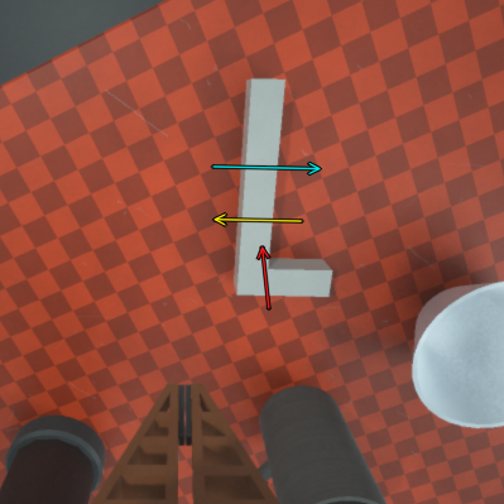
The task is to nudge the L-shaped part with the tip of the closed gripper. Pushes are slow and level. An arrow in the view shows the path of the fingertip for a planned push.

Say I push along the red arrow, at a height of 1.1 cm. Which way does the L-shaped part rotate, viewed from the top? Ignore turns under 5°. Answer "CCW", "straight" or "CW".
straight
